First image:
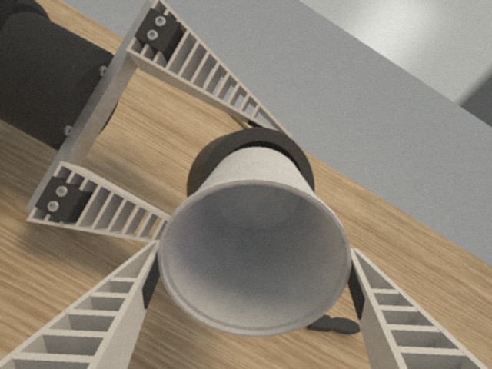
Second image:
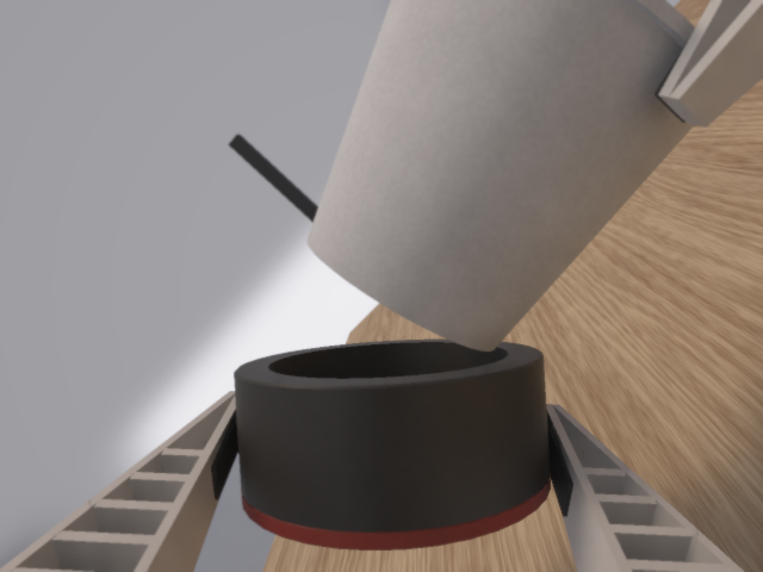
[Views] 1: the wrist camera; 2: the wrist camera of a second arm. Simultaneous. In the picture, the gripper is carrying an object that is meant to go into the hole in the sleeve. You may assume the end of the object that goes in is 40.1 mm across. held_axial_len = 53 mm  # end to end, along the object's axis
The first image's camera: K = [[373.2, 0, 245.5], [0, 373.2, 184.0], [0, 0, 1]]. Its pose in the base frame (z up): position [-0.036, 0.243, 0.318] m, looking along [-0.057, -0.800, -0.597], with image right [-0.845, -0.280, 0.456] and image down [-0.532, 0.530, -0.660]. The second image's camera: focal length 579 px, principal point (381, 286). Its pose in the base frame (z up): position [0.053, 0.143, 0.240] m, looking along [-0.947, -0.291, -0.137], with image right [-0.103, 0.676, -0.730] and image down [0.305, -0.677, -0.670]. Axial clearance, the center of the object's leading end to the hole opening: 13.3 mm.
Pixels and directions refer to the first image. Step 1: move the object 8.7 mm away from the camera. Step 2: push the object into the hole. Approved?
No. Tilt the object's rear end 26° up in the image and 23° away from the camera, pivoting on its leading end. Then make that move, and push it straight in.
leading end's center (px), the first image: (256, 190)
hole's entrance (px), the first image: (261, 190)
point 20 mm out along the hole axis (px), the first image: (281, 192)
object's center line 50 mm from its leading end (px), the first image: (253, 261)
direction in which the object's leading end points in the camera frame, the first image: [0.04, -0.43, 0.90]
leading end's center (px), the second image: (401, 291)
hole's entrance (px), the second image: (388, 357)
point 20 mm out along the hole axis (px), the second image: (382, 258)
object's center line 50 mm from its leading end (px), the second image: (546, 44)
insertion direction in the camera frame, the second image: [0.06, 1.00, 0.01]
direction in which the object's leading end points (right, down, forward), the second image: [-0.49, 0.85, 0.18]
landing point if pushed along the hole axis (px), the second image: (406, 361)
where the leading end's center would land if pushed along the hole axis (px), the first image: (244, 189)
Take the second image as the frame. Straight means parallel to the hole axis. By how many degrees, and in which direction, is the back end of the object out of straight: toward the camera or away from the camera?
11°, toward the camera
